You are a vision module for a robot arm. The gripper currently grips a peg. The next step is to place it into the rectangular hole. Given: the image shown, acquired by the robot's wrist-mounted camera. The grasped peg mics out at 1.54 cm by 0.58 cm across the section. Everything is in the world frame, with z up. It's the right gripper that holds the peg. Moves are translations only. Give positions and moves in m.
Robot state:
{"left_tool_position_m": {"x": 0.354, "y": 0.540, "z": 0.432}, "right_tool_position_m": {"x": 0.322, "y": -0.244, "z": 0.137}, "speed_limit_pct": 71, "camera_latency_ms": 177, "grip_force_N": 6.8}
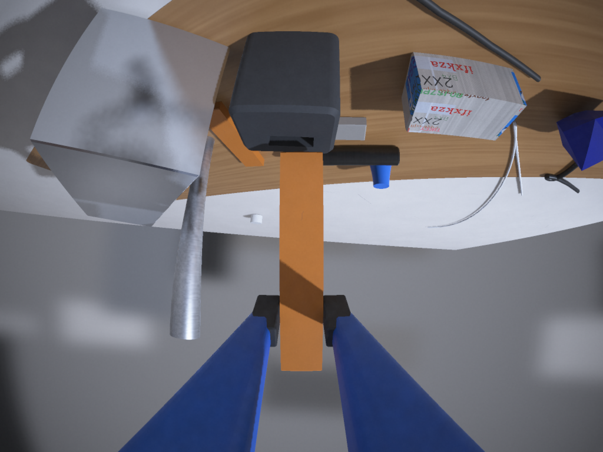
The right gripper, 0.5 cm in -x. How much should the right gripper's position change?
{"x": -0.005, "y": 0.000, "z": 0.000}
